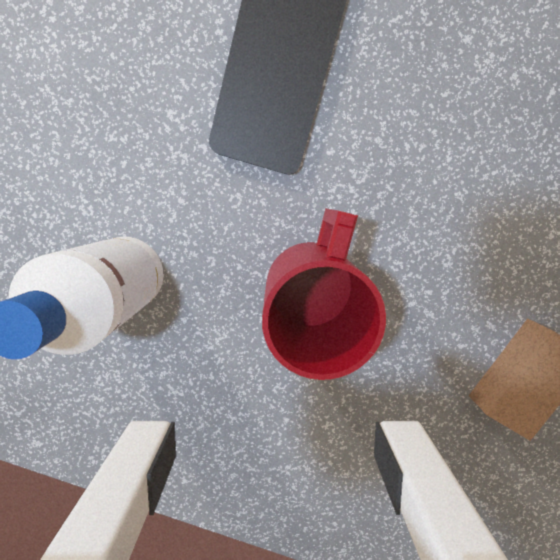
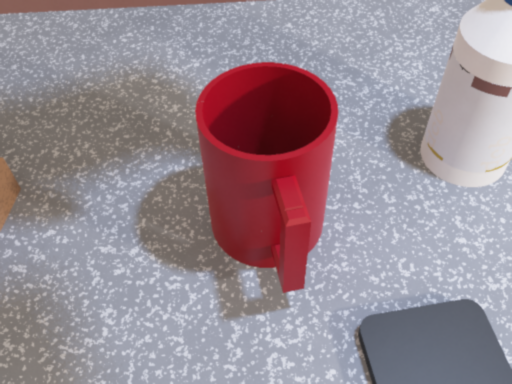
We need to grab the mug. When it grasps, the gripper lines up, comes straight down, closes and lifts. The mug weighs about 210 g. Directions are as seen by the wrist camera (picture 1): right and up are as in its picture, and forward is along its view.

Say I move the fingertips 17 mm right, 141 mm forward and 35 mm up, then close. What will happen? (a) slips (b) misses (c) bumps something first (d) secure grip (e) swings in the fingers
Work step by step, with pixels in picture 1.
Open fingertips: (257, 302) and (350, 302)
Their height above the table: 62 mm
Way in: a finger hits the mug at (378, 310).
Answer: c
